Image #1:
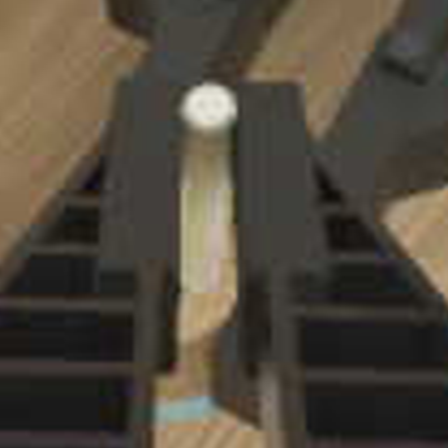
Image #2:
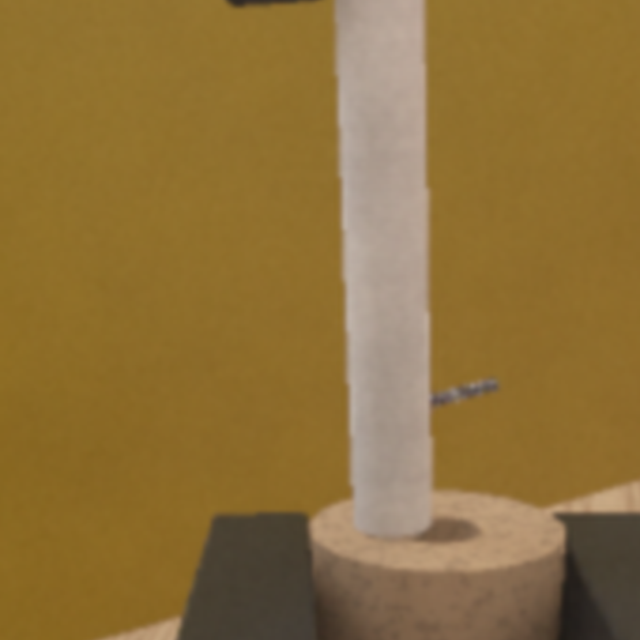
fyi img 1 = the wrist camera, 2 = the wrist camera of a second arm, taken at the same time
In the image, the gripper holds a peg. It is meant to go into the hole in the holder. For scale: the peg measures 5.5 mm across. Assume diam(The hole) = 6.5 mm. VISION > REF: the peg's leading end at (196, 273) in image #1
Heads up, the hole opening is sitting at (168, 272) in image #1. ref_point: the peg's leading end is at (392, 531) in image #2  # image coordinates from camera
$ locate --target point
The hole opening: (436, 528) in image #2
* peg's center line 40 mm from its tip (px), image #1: (207, 141)
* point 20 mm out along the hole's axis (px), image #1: (163, 209)
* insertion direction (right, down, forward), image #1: [0.02, 0.55, 0.84]
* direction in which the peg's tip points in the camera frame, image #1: [-0.02, 0.53, 0.85]
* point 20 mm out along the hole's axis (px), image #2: (446, 243)
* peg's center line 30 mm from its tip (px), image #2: (381, 82)
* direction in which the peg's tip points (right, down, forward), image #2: [0.06, 0.91, 0.42]
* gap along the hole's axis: 0.3 mm
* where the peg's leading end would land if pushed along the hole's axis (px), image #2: (392, 534)
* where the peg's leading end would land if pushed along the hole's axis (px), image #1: (197, 274)

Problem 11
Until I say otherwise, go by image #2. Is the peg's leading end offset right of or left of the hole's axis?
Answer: left

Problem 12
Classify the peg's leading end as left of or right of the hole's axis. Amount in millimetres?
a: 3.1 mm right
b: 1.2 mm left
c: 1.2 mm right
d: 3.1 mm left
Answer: d

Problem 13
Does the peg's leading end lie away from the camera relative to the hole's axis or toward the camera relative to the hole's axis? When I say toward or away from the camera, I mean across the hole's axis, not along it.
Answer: toward

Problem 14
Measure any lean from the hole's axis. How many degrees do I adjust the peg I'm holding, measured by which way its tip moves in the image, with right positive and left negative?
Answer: -3°

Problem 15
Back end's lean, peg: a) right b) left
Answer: b

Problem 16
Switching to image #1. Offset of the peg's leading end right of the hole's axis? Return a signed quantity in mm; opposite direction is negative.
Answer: 3.6
